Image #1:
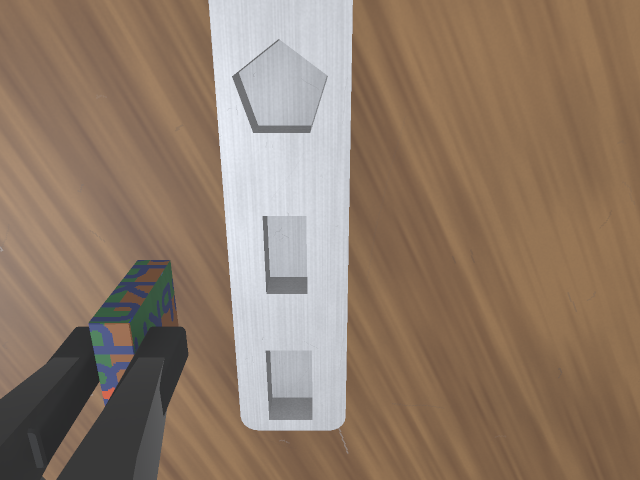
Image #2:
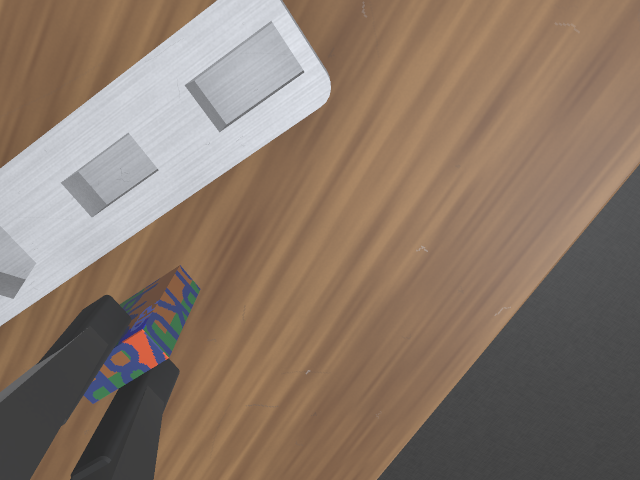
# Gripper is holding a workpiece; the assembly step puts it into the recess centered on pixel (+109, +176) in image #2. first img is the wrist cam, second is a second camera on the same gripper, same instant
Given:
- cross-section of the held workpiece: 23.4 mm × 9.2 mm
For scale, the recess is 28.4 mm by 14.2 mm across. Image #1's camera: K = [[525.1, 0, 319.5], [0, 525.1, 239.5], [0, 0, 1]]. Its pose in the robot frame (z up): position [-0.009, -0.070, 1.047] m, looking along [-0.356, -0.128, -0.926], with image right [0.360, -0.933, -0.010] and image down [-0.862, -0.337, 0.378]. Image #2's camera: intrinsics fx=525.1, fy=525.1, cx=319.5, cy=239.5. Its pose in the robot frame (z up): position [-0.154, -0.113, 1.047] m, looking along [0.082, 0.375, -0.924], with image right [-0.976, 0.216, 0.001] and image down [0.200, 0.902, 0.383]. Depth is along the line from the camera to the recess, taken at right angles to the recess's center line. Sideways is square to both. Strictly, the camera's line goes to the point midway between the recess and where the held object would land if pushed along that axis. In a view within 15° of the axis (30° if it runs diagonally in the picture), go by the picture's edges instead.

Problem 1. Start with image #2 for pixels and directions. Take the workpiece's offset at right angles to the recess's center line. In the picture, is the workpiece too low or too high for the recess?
It's too low in the picture.
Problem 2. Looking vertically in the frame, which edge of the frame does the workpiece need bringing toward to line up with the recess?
The top edge
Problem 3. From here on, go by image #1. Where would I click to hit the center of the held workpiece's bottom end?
(159,296)
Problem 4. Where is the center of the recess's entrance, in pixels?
(285,256)
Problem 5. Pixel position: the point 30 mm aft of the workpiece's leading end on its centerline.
(122,357)
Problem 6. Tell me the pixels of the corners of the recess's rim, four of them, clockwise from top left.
(262,216), (306,216), (307,293), (266,293)
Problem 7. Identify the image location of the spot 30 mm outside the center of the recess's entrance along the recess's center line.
(278,299)
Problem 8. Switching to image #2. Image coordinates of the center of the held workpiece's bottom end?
(159,297)
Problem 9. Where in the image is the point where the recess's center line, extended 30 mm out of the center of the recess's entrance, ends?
(67,207)
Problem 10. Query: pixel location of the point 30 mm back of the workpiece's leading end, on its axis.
(122,358)
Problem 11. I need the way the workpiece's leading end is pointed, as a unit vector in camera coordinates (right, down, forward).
[0.00, -0.38, 0.93]
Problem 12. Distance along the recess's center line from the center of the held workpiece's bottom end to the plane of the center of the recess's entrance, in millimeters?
27 mm
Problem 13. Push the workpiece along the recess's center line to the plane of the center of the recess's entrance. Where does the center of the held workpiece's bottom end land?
(181,258)
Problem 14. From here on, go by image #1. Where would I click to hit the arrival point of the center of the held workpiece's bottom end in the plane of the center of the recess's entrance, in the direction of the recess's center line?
(182,258)
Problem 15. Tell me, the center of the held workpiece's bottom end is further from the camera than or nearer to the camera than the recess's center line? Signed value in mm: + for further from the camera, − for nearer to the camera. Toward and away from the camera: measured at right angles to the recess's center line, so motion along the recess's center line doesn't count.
14
